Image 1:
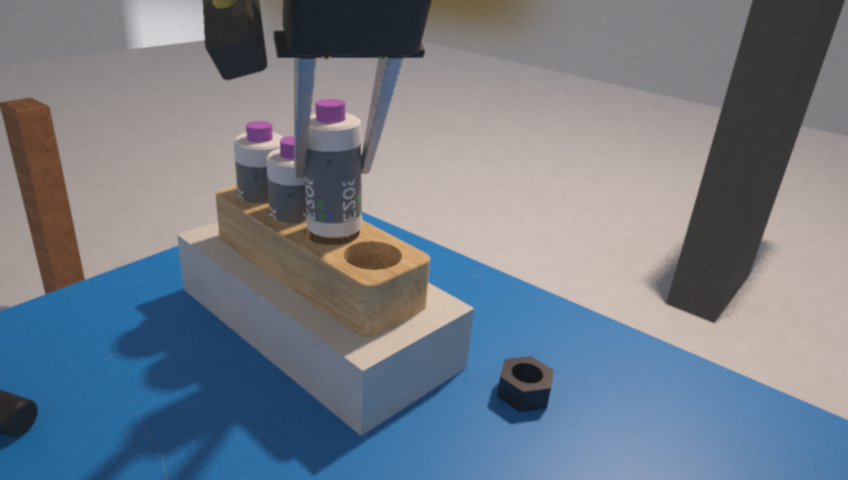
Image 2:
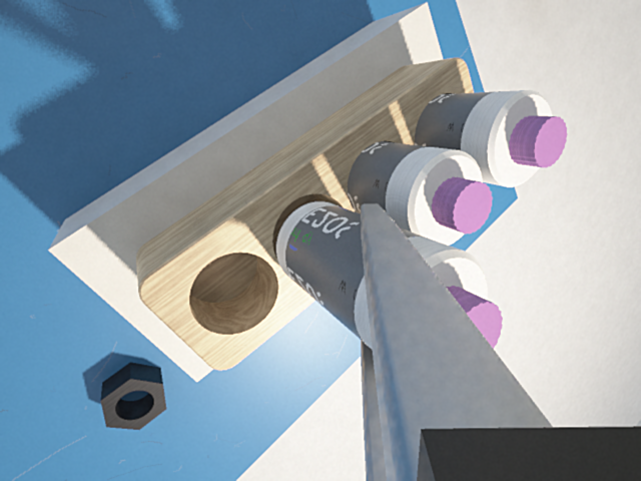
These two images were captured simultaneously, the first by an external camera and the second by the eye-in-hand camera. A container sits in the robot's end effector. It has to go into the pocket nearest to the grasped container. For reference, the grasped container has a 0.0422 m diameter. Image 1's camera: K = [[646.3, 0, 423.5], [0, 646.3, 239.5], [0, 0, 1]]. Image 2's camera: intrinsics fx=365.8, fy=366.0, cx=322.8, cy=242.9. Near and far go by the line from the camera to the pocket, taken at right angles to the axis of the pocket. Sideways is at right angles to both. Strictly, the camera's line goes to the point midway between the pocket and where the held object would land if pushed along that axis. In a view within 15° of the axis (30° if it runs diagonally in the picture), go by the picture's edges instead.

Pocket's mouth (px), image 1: x=331, y=231
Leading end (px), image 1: x=334, y=226
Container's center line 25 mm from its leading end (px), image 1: x=333, y=197
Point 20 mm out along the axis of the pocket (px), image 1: x=332, y=208
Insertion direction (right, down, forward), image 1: [-0.07, 0.88, 0.46]
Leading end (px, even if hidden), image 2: x=314, y=243
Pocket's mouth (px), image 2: x=313, y=235
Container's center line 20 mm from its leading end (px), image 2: x=335, y=254
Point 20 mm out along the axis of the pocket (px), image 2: x=331, y=248
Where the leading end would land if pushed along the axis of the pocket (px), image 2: x=310, y=240
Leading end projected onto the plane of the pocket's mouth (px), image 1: x=334, y=232
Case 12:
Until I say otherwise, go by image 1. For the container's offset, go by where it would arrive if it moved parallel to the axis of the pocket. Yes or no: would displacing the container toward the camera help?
No
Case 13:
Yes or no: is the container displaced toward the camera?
Yes
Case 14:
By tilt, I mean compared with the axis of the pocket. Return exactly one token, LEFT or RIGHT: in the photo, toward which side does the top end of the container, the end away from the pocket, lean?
LEFT
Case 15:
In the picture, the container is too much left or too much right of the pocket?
Too much right
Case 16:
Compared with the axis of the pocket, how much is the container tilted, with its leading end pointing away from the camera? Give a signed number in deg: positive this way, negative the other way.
-1
